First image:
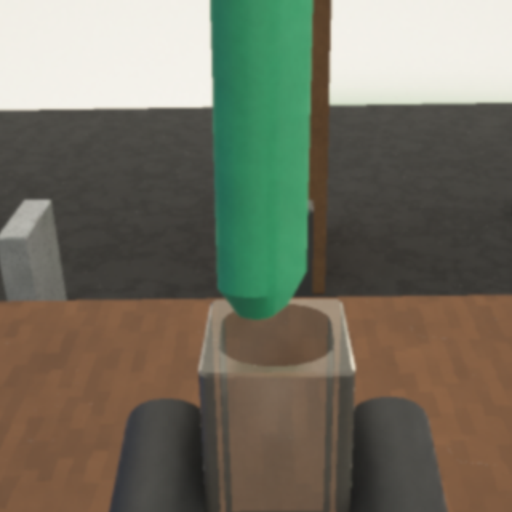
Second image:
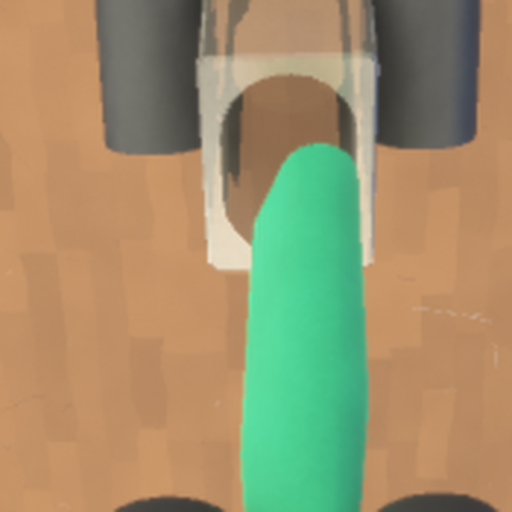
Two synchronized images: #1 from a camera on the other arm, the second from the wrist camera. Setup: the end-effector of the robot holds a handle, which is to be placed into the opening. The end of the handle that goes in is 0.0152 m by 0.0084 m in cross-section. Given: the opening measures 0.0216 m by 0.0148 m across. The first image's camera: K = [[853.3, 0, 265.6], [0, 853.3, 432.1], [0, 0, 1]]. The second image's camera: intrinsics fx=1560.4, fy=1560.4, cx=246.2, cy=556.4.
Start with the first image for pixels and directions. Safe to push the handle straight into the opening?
Not yet. Turn the handle 25.0° counterclockwise, as seen from its tail end. Then slide it straight in.
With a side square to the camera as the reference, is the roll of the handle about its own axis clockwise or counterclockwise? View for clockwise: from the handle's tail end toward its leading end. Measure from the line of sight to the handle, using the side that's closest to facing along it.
Clockwise
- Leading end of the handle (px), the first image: (263, 307)
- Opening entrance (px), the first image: (276, 332)
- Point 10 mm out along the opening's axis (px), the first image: (275, 258)
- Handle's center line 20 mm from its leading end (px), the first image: (262, 148)
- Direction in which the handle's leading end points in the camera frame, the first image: [0.00, 0.87, 0.48]
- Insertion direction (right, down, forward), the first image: [0.01, 0.88, 0.48]
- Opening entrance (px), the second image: (289, 168)
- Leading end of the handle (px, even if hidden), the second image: (305, 188)
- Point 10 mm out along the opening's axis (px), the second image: (289, 214)
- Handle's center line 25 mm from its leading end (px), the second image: (304, 317)
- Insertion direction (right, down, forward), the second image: [0.02, -0.67, 0.75]
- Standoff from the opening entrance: 3.2 mm
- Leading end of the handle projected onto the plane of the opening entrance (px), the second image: (305, 174)
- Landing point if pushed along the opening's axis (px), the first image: (263, 330)
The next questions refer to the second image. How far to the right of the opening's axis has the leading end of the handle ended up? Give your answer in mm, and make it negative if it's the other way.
1.7
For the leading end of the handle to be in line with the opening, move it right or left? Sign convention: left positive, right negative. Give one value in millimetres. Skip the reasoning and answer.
1.7
